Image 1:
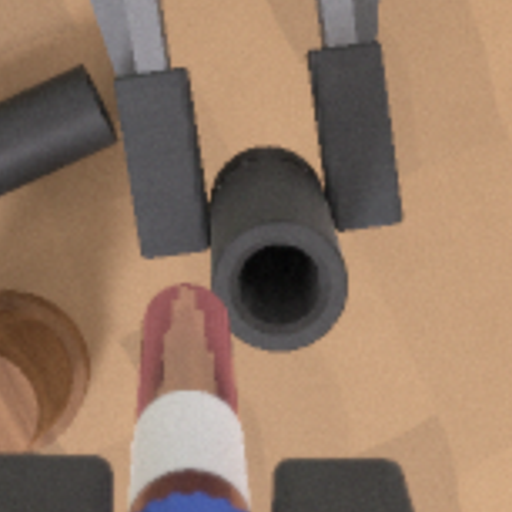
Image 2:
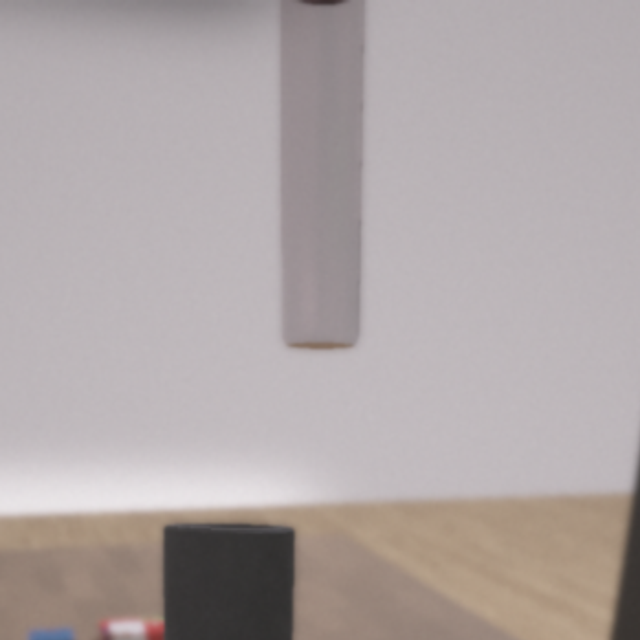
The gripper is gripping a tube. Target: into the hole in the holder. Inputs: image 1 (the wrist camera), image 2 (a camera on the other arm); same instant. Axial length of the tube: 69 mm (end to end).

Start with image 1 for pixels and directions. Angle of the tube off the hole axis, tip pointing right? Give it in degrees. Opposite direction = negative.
-1
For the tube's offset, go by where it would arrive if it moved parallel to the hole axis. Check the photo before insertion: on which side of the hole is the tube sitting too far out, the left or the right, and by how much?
The left, 9.9 mm
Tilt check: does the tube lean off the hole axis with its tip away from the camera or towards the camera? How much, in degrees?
2 deg away
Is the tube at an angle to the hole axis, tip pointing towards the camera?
No
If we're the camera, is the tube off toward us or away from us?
toward us
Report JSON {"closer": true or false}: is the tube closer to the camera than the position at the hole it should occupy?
{"closer": true}
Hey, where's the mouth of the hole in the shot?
[279, 287]
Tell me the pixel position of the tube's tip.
[186, 322]
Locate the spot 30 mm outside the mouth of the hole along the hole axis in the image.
[293, 378]
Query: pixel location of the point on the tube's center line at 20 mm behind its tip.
[187, 386]
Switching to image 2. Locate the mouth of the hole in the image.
[229, 525]
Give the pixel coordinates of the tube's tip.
[320, 346]
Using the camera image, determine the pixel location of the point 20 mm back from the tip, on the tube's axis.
[321, 142]
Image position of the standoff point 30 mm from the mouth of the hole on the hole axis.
[231, 246]
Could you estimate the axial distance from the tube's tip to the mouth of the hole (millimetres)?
19.5
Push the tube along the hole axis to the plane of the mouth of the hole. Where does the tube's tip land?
[316, 528]
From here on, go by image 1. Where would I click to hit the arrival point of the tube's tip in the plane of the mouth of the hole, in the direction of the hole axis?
[188, 268]
